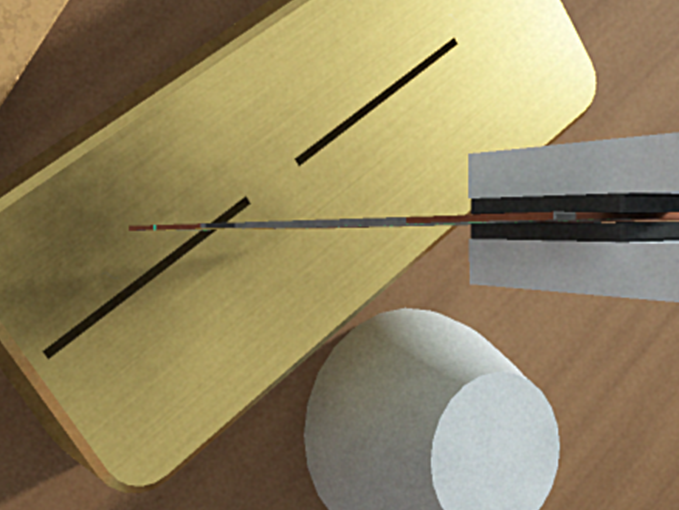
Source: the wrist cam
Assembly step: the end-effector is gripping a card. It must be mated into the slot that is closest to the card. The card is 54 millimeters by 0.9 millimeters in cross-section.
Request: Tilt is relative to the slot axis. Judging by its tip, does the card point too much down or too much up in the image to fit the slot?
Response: down
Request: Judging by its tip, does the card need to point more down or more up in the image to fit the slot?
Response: up
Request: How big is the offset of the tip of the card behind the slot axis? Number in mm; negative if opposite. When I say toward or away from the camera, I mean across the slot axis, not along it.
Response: 11.8
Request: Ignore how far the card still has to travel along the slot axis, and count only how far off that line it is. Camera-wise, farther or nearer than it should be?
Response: Farther
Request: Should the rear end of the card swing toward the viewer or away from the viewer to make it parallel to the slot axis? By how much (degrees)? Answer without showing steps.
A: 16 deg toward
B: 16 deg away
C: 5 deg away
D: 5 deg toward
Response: A
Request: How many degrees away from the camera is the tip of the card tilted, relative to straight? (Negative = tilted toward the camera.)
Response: -16°
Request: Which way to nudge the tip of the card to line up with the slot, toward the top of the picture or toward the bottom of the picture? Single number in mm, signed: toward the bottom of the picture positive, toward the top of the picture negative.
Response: 10.7
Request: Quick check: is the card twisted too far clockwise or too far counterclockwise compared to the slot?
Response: clockwise
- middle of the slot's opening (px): (152, 273)
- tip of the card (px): (238, 227)
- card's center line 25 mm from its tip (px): (329, 224)
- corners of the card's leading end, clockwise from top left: (134, 225), (325, 224), (325, 228), (134, 230)
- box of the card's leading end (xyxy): [134, 224, 325, 230]
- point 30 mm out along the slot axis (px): (209, 281)
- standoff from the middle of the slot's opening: 15.9 mm
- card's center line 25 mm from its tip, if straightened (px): (298, 227)
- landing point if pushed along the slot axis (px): (206, 227)
